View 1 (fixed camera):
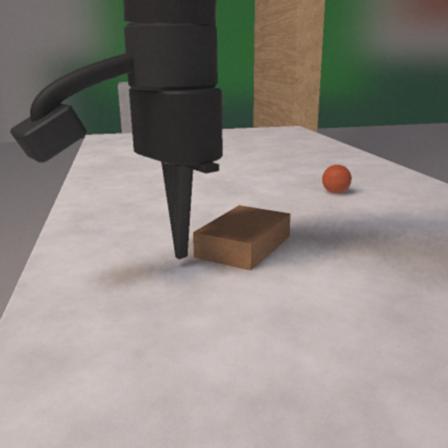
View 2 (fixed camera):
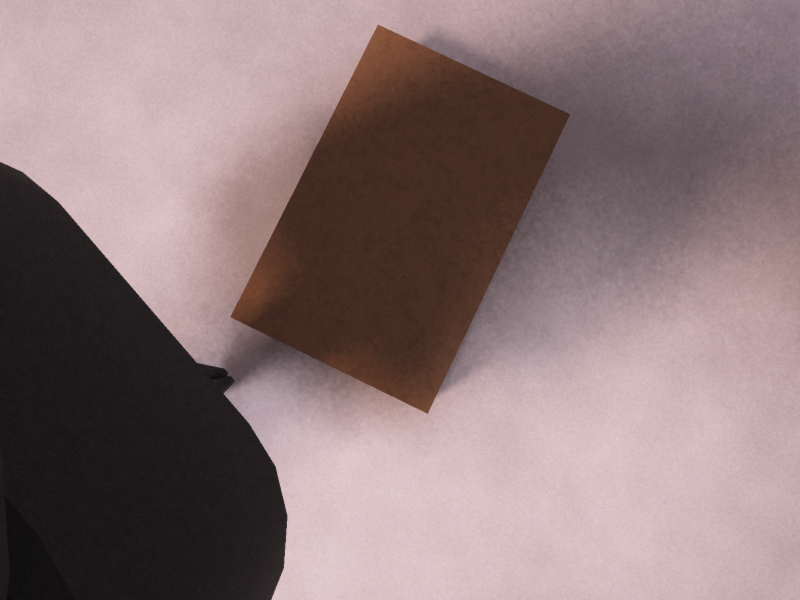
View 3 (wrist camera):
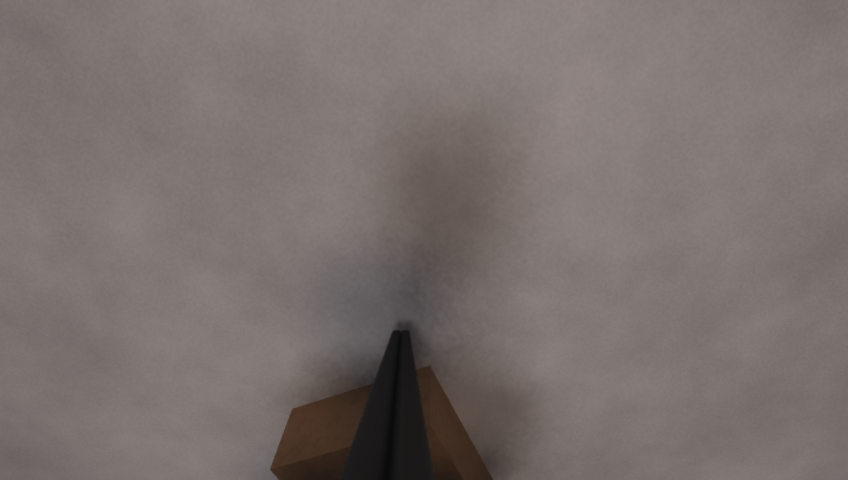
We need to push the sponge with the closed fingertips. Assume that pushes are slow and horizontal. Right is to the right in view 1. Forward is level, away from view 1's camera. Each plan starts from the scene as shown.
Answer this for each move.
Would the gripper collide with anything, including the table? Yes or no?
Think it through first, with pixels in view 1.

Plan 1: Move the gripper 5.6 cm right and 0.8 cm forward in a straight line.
Path of the gripper's tip: [181, 257] to [242, 253]
Height above the table: 0.9 cm to 0.9 cm
After 2.5 cm, a finger hits the sponge at [210, 235].
Answer: Yes

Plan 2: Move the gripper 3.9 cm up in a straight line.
Path of the gripper's tip: [181, 257] to [179, 216]
Height above the table: 0.9 cm to 4.8 cm
Nothing is in the way.
Answer: No

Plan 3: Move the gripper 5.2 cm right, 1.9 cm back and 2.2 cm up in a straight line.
Path of the gripper's tip: [181, 257] to [239, 242]
Height above the table: 0.9 cm to 3.1 cm
Nothing is in the way.
Answer: No
